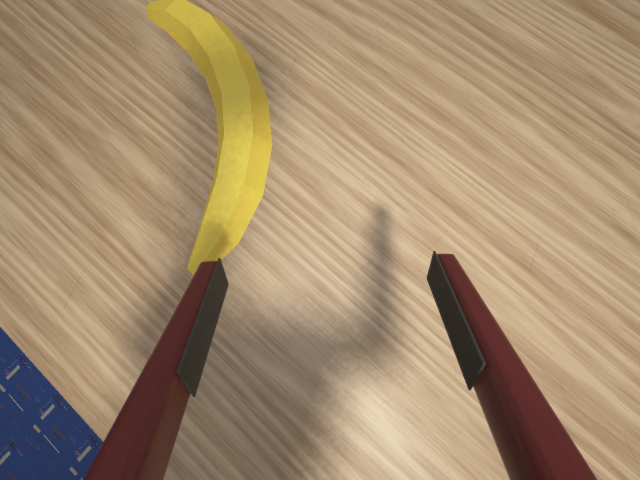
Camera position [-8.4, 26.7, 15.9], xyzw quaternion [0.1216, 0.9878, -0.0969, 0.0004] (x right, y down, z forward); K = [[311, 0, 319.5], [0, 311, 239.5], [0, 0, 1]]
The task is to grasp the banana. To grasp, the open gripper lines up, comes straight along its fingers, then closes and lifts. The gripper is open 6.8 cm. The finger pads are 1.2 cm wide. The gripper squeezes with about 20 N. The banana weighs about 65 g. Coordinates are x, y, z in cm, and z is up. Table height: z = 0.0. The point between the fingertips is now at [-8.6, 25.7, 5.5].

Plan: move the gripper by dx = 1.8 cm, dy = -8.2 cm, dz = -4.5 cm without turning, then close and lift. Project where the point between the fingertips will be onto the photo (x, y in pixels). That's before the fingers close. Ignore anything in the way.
[255, 133]

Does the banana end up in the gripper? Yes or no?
Yes
